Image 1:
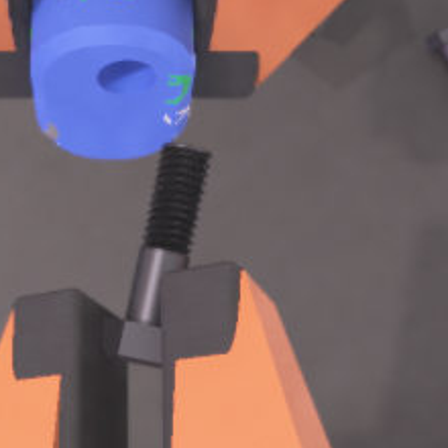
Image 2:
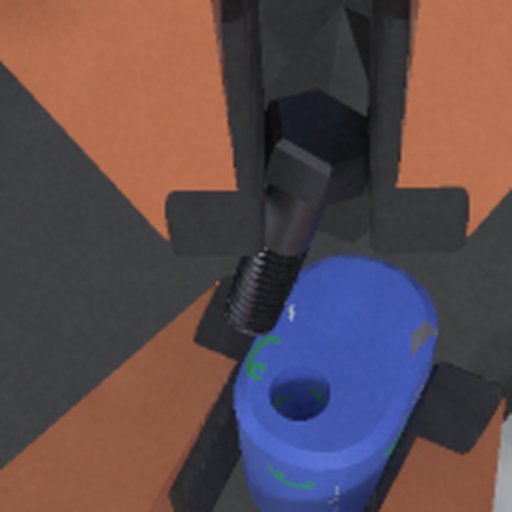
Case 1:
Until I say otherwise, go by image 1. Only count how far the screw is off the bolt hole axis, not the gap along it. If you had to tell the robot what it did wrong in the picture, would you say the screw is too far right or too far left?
I'd say it's too far right.
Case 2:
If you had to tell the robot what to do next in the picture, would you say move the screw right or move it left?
I'd say move it left.
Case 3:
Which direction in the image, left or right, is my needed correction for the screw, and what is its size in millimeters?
Left, 6.6 mm
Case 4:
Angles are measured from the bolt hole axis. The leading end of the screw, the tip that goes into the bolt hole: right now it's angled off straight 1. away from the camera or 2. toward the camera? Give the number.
2
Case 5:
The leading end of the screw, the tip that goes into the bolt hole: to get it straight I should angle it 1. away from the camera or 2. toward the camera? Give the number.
1
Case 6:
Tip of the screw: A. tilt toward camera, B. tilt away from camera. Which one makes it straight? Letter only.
B
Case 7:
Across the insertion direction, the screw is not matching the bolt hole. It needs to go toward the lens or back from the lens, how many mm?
Toward the lens, 2.9 mm.
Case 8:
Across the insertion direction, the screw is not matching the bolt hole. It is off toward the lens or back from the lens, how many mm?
Back from the lens, 2.9 mm.
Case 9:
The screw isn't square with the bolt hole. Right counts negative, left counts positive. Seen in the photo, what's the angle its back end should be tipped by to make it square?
-13°
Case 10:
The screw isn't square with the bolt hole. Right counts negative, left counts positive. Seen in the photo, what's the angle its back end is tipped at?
13°
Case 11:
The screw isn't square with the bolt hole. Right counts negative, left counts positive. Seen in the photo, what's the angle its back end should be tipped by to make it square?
-13°
